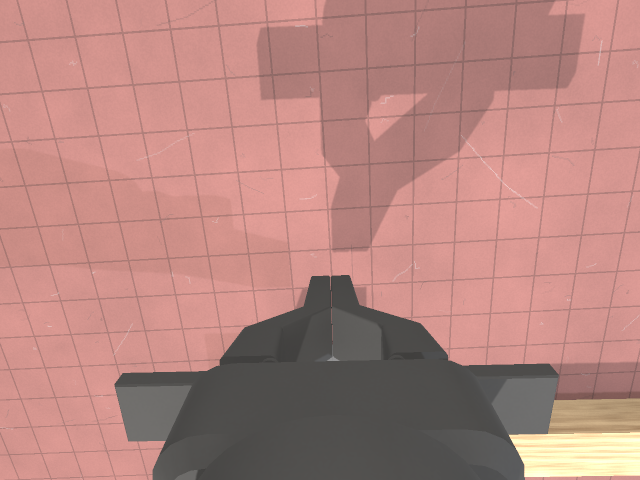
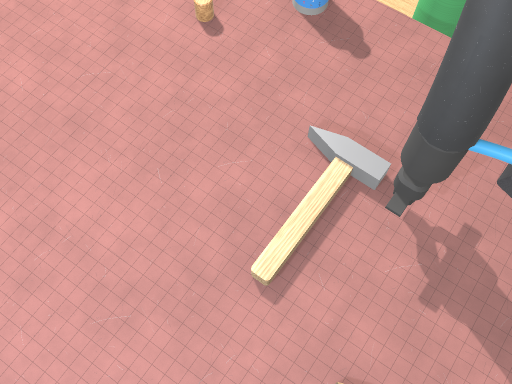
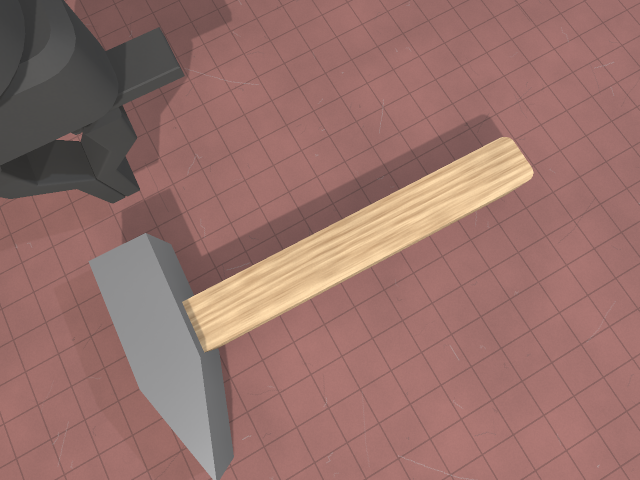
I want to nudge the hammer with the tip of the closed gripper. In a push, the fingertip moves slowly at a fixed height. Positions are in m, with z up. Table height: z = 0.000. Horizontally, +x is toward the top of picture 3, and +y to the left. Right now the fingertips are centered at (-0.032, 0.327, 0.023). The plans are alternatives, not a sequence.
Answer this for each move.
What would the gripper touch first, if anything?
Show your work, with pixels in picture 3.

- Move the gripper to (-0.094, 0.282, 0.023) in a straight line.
Path of the gripper's tip: (118, 179) to (191, 295)
Height above the table: 0.023 m to 0.023 m
After 0.028 m, a finger hits the hammer at (129, 241).
Answer: The hammer

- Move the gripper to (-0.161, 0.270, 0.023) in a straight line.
Path of the gripper's tip: (118, 179) to (207, 436)
Height above the table: 0.023 m to 0.023 m
After 0.028 m, a finger hits the hammer at (119, 247).
Answer: The hammer

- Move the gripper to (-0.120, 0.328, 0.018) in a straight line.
Path of the gripper's tip: (118, 179) to (102, 345)
Height above the table: 0.023 m to 0.018 m
After 0.031 m, a finger hits the hammer at (95, 258).
Answer: The hammer
